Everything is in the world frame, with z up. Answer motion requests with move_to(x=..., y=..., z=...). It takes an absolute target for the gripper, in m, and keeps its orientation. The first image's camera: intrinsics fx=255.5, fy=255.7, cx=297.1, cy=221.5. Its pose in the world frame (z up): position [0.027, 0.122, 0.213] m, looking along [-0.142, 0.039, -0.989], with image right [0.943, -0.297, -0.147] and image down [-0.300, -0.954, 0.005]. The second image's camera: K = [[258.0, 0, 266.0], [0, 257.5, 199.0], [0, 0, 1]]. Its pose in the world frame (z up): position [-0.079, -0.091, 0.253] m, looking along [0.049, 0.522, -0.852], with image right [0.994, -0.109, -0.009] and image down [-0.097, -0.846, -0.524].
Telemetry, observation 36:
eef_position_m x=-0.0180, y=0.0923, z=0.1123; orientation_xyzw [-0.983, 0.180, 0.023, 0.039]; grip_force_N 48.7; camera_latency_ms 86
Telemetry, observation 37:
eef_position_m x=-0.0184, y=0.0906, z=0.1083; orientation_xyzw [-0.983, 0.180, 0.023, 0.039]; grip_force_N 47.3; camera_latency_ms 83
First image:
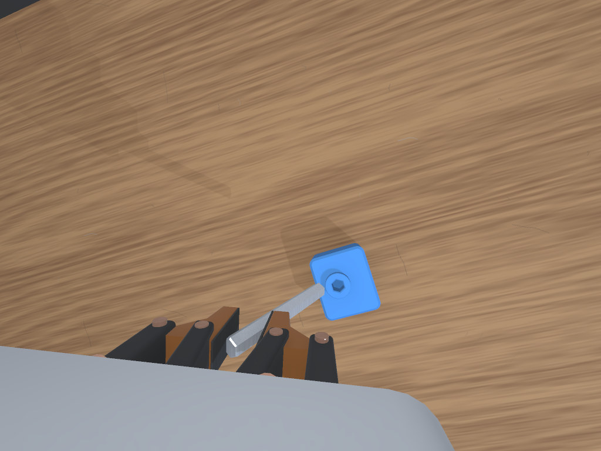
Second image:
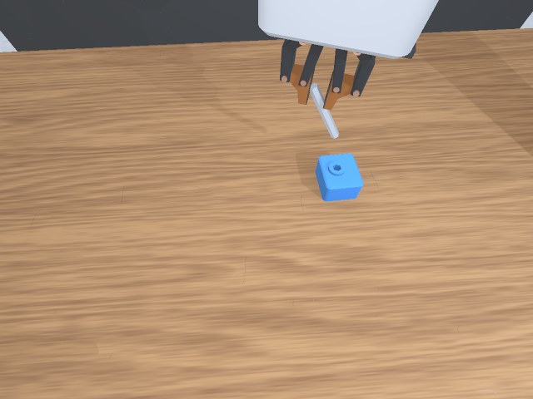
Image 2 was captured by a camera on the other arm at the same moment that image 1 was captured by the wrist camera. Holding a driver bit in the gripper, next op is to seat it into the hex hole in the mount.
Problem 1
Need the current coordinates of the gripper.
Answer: x=-0.0184, y=0.0906, z=0.1083
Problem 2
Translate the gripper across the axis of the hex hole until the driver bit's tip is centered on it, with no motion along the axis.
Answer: move_to(x=-0.0104, y=0.0803, z=0.1083)
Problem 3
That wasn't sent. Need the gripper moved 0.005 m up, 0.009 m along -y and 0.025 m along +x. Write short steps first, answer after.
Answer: Now at x=-0.0184, y=0.0906, z=0.1083
Move by x=0.0250, y=-0.0090, z=0.0050
x: -0.0184 + 0.0250 = 0.0066
y: 0.0906 - 0.0090 = 0.0816
z: 0.1083 + 0.0050 = 0.1133
=> move_to(x=0.0066, y=0.0816, z=0.1133)
